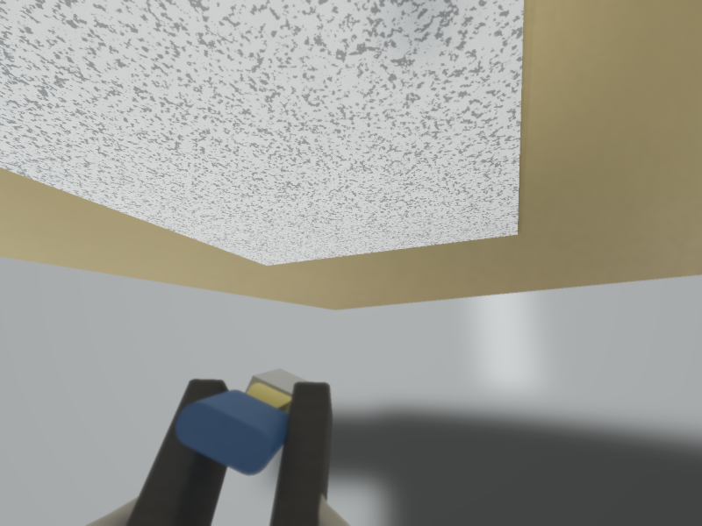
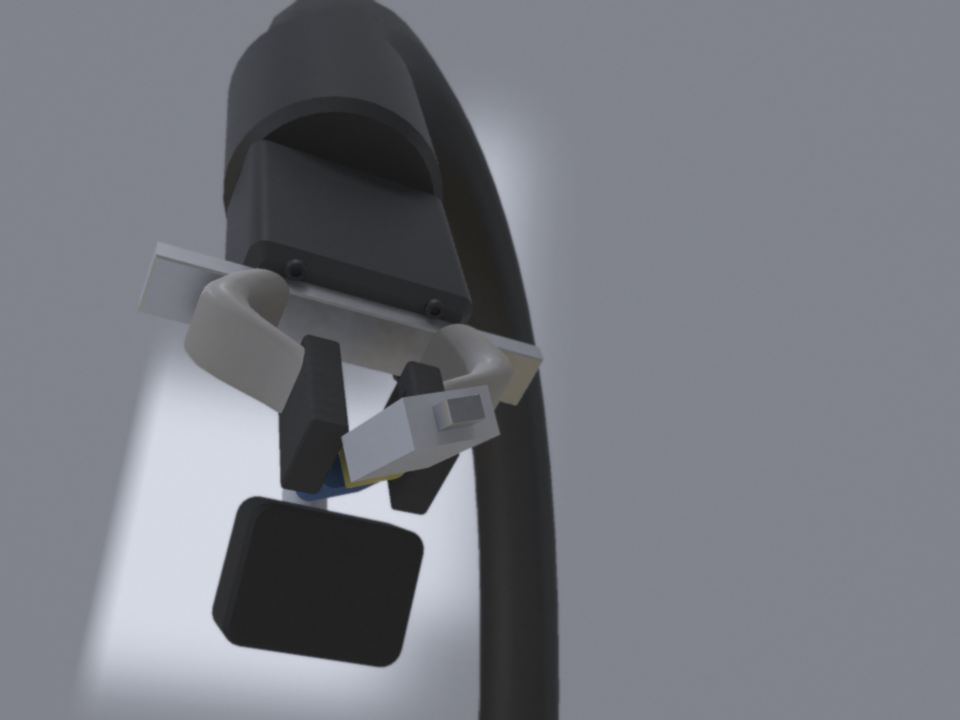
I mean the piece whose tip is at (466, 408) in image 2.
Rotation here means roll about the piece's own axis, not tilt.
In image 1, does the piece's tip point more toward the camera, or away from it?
away
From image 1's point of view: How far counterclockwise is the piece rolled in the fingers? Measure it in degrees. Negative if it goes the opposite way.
-21
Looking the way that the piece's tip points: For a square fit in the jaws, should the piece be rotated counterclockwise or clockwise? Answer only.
counterclockwise
